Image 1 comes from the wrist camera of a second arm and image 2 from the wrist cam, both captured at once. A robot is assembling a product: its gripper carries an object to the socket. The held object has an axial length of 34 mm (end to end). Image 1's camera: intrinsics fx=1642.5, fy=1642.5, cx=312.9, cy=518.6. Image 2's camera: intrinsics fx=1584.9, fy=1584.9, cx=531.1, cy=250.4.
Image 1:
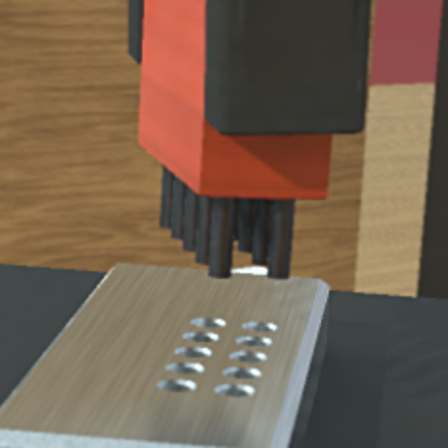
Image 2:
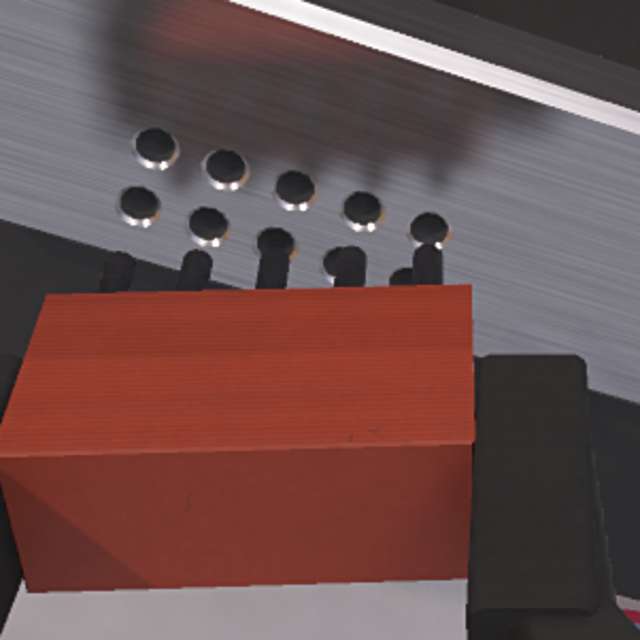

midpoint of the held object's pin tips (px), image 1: [220, 250]
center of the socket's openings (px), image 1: [220, 354]
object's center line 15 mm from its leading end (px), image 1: [227, 143]
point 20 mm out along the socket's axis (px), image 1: [226, 217]
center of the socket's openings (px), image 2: [284, 218]
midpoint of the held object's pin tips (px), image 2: [278, 290]
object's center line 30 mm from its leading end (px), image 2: [249, 485]
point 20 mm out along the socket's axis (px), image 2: [263, 320]
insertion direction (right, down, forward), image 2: [-0.02, -0.54, 0.84]
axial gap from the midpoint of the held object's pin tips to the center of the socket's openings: 15.0 mm
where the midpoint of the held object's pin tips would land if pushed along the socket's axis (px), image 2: [293, 216]
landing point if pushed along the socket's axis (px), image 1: [216, 352]
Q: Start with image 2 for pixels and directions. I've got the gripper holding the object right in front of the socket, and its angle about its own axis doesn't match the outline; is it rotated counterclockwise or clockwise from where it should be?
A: It's rotated 21° counterclockwise from where it should be.
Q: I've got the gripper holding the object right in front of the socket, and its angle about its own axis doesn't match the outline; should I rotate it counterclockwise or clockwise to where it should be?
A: Rotate it 21° clockwise.
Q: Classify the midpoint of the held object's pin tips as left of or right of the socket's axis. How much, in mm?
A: right, 0.9 mm
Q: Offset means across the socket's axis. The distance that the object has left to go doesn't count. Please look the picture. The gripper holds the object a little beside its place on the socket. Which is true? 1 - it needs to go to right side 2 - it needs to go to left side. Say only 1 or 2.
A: 2
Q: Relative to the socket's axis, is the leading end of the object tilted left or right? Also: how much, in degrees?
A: left, 2°
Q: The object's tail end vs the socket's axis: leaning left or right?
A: right
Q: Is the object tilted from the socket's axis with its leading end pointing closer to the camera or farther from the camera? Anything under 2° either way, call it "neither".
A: neither
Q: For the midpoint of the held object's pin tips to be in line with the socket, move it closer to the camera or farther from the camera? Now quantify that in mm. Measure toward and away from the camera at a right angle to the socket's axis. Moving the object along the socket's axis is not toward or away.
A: farther, 0.6 mm
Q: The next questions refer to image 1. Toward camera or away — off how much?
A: 0.9 mm away from the camera.
